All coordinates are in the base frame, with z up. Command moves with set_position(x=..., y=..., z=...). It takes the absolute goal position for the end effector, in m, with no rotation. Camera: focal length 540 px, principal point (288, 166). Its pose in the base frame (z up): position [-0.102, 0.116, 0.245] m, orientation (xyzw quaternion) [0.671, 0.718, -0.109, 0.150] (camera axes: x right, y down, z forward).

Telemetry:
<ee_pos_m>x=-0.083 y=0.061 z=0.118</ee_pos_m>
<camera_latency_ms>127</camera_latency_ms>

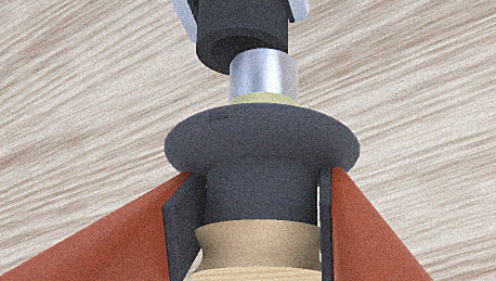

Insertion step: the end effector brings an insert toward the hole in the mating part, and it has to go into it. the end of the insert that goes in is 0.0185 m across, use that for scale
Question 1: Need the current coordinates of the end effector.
x=-0.083 y=0.061 z=0.118
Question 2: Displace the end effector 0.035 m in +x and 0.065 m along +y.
set_position(x=-0.048, y=0.126, z=0.118)
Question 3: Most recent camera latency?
127 ms
